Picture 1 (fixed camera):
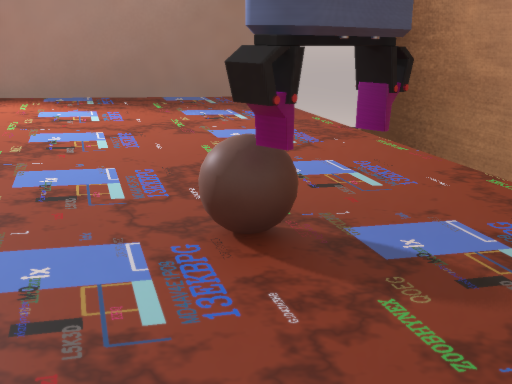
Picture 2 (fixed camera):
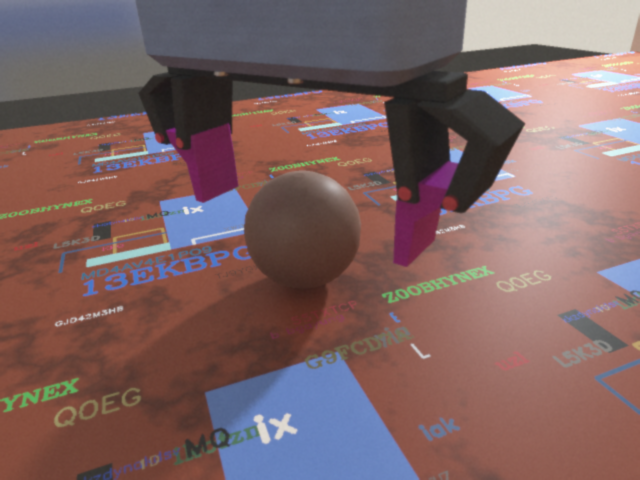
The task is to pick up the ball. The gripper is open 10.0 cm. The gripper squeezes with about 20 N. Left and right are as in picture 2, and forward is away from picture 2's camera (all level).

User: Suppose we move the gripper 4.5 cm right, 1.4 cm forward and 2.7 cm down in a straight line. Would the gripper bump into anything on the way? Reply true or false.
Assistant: true
